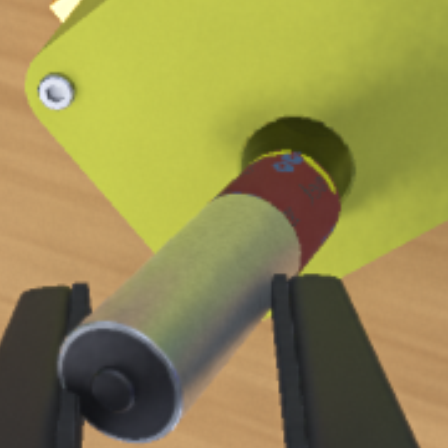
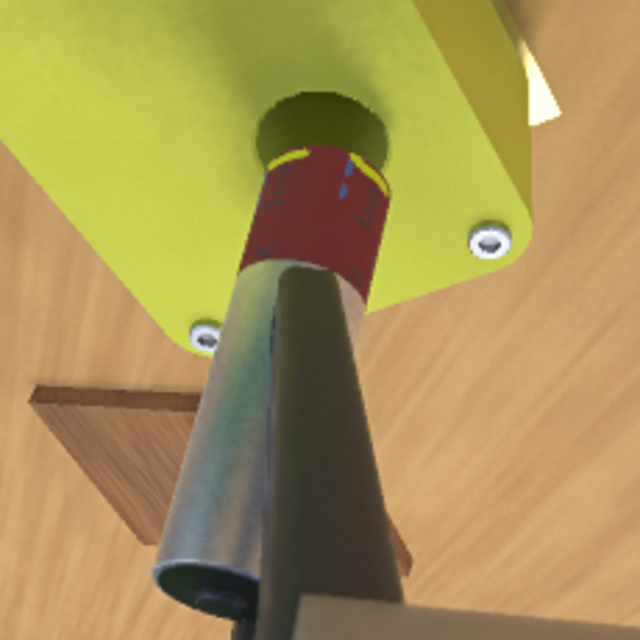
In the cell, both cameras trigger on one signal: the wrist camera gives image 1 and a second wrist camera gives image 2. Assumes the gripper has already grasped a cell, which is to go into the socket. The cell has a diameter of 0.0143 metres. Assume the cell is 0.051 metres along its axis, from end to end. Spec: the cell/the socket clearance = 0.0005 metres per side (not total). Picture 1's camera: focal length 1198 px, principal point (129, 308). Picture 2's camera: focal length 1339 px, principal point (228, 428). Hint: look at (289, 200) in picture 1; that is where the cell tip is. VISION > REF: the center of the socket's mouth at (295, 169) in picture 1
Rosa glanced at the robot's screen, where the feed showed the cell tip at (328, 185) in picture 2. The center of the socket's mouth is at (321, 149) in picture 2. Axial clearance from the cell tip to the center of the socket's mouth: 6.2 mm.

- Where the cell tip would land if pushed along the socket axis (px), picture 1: (295, 178)
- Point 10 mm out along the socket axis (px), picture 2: (313, 206)
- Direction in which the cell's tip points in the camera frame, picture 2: [0.24, -0.86, 0.45]

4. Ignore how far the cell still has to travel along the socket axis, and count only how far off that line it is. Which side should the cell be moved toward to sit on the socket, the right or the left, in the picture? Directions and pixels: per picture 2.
left
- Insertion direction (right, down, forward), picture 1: [0.24, -0.55, 0.80]
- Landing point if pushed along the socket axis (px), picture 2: (333, 151)
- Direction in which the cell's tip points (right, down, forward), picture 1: [0.45, -0.45, 0.77]

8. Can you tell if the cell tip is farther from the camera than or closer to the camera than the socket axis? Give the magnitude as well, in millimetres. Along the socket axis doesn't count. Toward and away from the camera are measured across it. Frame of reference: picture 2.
0.0 mm
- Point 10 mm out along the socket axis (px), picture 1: (285, 204)

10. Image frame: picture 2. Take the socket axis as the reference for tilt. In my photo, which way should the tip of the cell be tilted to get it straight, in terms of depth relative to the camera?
Away from the camera
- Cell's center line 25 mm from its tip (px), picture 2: (279, 374)

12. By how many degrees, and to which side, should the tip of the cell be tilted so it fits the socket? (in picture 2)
6° to the left

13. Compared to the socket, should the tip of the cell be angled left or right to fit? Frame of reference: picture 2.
Left.
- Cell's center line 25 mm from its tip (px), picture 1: (215, 280)

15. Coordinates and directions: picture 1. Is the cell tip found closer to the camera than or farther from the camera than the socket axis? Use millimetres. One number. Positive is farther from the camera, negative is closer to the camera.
1.3

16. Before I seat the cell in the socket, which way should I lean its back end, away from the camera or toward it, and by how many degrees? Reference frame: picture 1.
Away from the camera, by 2 degrees.

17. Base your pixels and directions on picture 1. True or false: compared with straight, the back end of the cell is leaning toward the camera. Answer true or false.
true
